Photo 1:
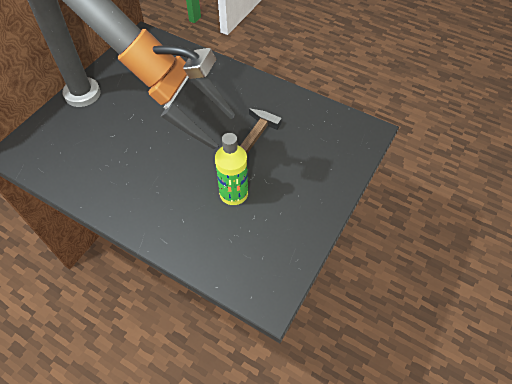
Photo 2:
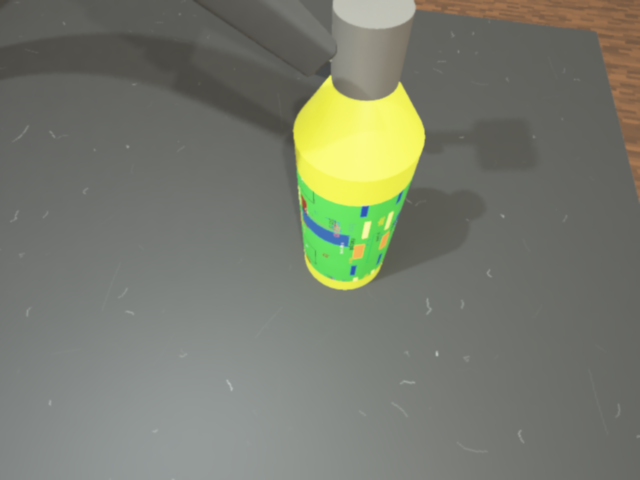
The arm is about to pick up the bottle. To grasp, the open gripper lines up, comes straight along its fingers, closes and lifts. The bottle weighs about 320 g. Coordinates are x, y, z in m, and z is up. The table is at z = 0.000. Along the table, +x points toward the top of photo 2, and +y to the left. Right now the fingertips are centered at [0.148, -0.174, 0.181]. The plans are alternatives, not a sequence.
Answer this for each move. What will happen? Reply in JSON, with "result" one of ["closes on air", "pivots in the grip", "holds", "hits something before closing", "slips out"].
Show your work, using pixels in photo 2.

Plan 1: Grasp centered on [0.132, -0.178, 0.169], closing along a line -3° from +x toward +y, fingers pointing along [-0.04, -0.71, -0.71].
Open fingertips: [337, 120] and [342, 1]
Their height above the table: 0.169 m
Way in: clear.
The fingers overlap it by 0.011 m from their tips.
They meet a corner or a slope.
That's too steep for friction to hold.
Answer: {"result": "slips out"}

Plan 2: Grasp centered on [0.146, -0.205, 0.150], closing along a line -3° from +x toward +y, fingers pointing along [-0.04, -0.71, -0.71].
Open fingertips: [402, 131] and [393, 26]
Their height above the table: 0.150 m
Way in: clear.
The fingers overlap it by 0.046 m from their tips.
Width at the pads: 0.034 m
Once gripped, the pads press on it head-on.
Weight: about 320 g
Center of mass: [350, 196]
The pads can hold that.
Answer: {"result": "holds"}

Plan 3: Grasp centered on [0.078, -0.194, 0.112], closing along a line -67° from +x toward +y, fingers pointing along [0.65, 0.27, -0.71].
Open fingertips: [299, 276] and [444, 220]
Their height above the table: 0.112 m
Way in: clear.
Between the pads: nothing. They close 0.024 m short of it.
Answer: {"result": "closes on air"}

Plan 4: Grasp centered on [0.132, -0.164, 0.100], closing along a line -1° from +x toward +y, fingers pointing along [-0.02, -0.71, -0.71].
Open fingertips: [307, 227] and [312, 124]
Their height above the table: 0.100 m
Way in: clear.
The fingers overlap it by 0.016 m from their tips.
They meet a corner or a slope.
That's too steep for friction to hold.
Answer: {"result": "slips out"}

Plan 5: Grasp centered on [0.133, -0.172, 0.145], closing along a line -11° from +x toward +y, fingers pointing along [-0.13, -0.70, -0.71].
Open fingertips: [308, 164] and [337, 52]
Their height above the table: 0.145 m
Way in: clear.
The fingers overlap it by 0.006 m from their tips.
They meet a corner or a slope.
That's too steep for friction to hold.
Answer: {"result": "slips out"}

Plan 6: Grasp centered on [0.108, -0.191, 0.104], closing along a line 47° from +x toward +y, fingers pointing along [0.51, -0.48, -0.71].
Open fingertips: [310, 164] and [419, 244]
Their height above the table: 0.104 m
Way in: a finger hits the bottle at [295, 153].
Answer: {"result": "hits something before closing"}

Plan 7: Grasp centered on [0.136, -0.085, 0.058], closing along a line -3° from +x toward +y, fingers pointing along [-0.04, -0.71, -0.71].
Open fingertips: [179, 256] and [205, 166]
Their height above the table: 0.058 m
Way in: clear.
Between the pads: nothing. They close 0.098 m to the side of it.
Answer: {"result": "closes on air"}
